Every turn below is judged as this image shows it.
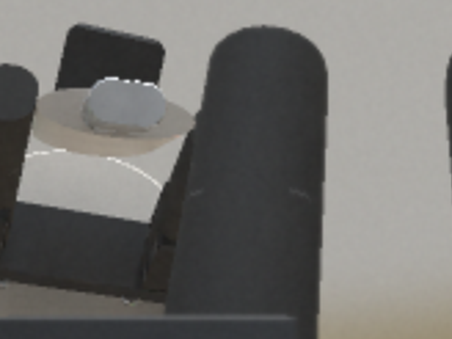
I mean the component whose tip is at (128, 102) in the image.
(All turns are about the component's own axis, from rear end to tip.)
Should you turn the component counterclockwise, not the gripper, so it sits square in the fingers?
No
